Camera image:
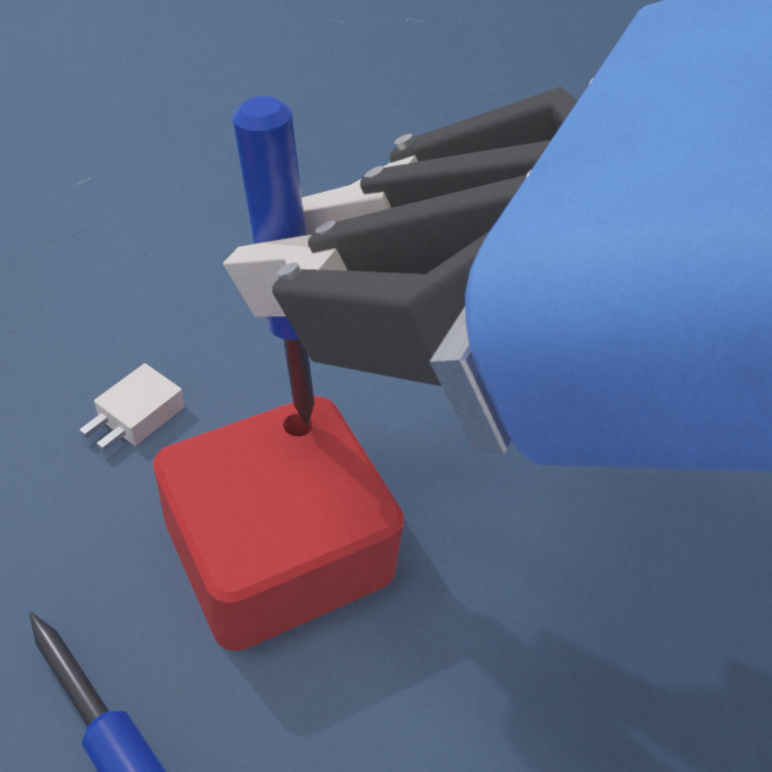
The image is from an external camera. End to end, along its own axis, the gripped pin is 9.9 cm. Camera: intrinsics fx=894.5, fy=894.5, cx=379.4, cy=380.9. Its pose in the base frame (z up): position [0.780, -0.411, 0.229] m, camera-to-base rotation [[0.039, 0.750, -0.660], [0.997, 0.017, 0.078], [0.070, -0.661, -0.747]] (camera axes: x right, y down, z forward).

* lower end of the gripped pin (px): (307, 424)
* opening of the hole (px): (298, 424)
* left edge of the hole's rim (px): (283, 424)
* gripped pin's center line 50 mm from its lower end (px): (287, 289)
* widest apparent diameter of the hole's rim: 30 px
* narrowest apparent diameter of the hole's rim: 23 px
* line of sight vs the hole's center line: 38.6°

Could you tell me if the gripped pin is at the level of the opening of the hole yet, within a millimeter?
yes
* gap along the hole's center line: 0.2 mm
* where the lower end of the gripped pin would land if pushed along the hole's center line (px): (307, 424)

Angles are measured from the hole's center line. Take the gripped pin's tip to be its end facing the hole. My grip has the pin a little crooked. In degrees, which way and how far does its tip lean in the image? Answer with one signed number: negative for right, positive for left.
-6.0°

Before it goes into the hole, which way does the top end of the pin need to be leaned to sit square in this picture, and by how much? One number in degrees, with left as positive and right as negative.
-6.0°

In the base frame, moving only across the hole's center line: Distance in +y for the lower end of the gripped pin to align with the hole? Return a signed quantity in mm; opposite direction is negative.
-2.6

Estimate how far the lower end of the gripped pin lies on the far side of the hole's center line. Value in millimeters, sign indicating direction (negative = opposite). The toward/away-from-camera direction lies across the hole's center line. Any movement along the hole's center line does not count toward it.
0.1

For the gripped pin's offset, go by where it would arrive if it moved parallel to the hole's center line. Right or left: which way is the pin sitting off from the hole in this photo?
right

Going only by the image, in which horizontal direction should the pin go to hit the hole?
Leftward

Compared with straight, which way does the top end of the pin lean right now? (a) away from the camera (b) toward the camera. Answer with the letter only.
a

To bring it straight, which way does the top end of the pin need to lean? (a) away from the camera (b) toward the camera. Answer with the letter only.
b

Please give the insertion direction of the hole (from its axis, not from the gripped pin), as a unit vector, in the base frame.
[0.00, 0.00, -1.00]

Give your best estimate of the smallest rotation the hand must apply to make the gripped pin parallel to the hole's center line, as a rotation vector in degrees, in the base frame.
[-6, 2, 0]

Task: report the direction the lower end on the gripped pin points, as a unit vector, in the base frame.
[0.04, 0.10, -0.99]
